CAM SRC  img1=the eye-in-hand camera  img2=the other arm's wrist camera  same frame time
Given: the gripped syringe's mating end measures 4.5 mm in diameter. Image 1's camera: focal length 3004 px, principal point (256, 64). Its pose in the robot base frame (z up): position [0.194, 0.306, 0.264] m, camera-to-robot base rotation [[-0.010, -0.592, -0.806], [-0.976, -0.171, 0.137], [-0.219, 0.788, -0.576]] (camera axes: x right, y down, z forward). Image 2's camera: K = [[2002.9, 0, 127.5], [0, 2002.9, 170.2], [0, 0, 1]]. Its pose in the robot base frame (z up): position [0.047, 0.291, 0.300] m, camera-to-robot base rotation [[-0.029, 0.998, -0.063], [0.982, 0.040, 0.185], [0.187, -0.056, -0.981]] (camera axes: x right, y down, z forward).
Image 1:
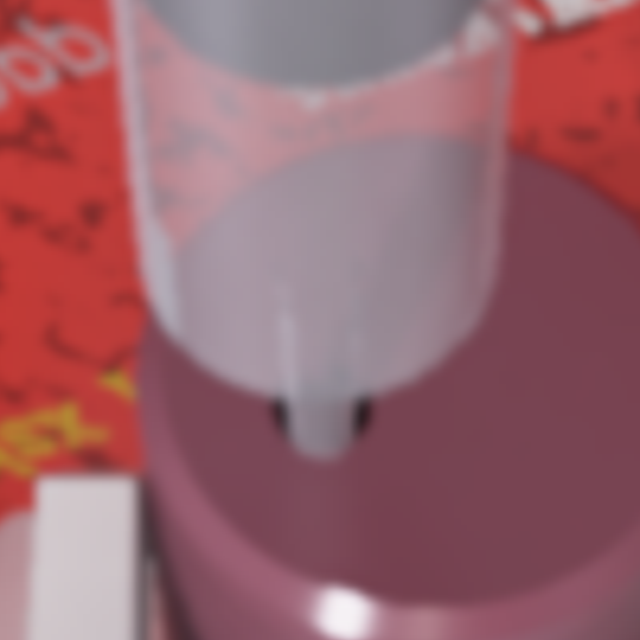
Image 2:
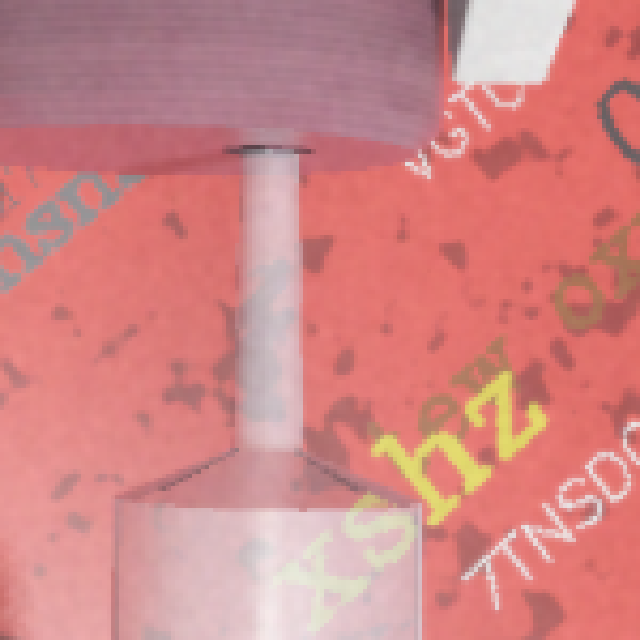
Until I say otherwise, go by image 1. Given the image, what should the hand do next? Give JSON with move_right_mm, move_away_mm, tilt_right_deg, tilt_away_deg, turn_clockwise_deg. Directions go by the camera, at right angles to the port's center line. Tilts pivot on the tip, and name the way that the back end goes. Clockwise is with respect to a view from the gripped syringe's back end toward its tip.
{"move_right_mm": 0.0, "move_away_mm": 1.9, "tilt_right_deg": 1, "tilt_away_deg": 0, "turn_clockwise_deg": 0}

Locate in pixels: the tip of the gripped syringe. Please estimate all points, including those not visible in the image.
(322, 431)

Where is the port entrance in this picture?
(322, 406)

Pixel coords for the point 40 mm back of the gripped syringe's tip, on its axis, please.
(315, 43)

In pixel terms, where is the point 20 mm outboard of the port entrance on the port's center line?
(322, 231)

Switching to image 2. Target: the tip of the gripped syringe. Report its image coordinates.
(269, 153)

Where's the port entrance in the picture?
(267, 150)

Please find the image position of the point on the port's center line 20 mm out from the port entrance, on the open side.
(262, 467)

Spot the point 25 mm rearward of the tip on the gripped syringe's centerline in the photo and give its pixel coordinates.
(266, 556)

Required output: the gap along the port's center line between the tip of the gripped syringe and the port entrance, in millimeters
0.4 mm

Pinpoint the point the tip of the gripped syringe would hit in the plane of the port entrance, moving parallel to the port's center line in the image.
(269, 147)

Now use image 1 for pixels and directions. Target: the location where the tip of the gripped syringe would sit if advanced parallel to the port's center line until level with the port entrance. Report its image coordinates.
(321, 434)

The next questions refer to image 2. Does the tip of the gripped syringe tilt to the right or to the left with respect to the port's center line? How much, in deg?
Left, 1°
